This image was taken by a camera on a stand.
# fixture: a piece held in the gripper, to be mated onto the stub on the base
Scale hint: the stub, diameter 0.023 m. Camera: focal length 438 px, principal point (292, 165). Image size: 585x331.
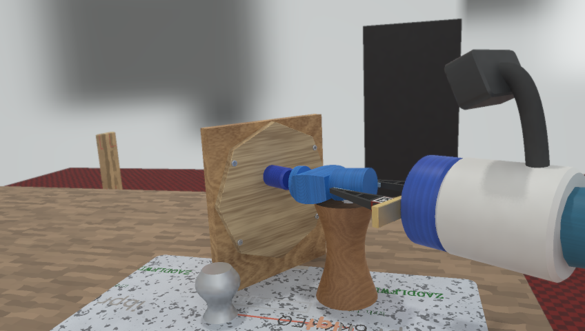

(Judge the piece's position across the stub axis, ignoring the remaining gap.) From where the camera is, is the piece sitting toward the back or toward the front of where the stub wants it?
back

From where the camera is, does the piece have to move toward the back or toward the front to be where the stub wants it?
front

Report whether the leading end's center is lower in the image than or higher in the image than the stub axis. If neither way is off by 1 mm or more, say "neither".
Lower

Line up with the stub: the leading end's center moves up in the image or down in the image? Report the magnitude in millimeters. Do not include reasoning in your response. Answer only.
Up, 1.7 mm
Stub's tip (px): (289, 179)

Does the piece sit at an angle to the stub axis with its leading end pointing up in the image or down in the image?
Down

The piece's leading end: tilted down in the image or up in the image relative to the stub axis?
Down

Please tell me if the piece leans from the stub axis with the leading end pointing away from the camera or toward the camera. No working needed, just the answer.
Toward

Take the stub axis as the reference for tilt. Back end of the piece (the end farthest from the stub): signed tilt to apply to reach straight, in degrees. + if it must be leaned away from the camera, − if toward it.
-10°
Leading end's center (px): (298, 182)
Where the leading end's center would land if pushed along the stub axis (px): (292, 181)
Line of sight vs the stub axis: 42°
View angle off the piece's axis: 55°
